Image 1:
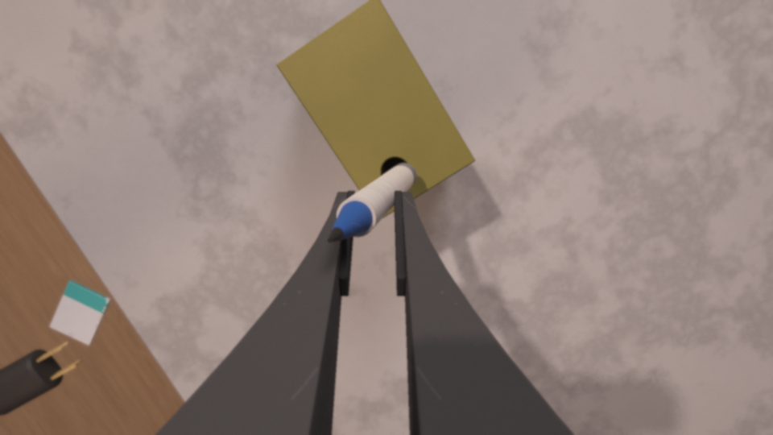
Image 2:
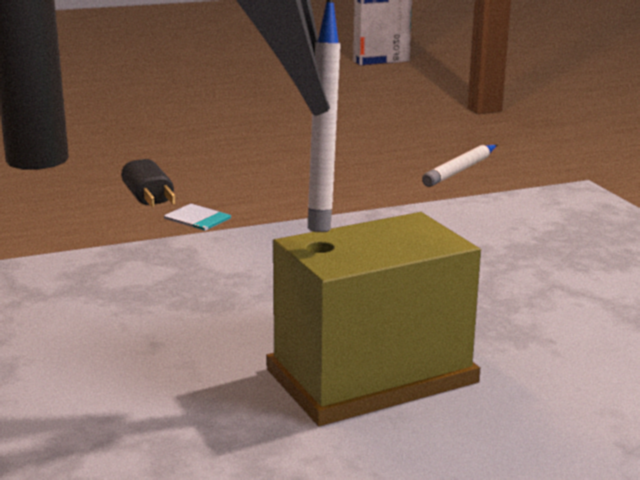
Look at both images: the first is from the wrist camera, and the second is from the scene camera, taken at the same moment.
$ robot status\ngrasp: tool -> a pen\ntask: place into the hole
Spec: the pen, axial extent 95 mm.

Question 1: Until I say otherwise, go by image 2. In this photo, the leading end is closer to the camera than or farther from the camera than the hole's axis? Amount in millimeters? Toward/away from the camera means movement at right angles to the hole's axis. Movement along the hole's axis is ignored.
3 mm closer

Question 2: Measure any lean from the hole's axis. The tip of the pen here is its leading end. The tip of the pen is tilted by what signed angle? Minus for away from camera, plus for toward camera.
+11.1°

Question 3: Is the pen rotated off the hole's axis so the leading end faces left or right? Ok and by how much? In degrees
2.1° left
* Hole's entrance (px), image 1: (395, 171)
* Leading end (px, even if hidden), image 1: (404, 175)
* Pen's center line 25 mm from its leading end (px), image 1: (393, 185)
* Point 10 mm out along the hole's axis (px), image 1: (395, 175)
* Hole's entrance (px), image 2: (319, 247)
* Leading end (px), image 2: (318, 230)
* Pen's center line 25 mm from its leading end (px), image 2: (321, 169)
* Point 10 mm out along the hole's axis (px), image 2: (320, 224)
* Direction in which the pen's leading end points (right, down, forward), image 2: [-0.05, 0.98, 0.20]
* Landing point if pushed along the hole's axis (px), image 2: (318, 250)
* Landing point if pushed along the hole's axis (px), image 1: (403, 171)

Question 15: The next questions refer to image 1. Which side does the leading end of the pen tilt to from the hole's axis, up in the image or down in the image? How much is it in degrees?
1.0° down
